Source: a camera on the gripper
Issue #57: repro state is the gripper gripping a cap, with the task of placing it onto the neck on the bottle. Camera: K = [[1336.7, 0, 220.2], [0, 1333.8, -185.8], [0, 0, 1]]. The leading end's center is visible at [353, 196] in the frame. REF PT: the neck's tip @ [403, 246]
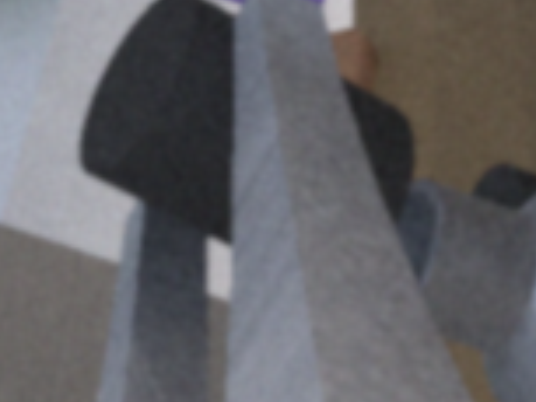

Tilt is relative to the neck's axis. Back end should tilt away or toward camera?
away
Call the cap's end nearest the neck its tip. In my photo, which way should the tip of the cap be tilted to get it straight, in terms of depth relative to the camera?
Toward the camera
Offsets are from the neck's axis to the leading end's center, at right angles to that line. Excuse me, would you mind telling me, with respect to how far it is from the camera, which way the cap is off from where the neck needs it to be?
Too near the camera
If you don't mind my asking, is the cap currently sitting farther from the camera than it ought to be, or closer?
closer
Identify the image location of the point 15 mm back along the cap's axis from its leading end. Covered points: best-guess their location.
[242, 135]
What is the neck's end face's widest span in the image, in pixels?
145
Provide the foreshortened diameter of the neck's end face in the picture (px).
59
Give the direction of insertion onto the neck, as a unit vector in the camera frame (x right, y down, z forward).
[0.91, 0.37, 0.19]
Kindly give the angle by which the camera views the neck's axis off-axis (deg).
66
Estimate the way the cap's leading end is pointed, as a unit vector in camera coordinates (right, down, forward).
[0.81, 0.51, 0.28]
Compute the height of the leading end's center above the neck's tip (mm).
8
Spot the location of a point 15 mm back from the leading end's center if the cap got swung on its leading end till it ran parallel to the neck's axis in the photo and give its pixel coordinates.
[229, 151]
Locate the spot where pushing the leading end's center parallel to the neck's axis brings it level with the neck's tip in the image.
[418, 219]
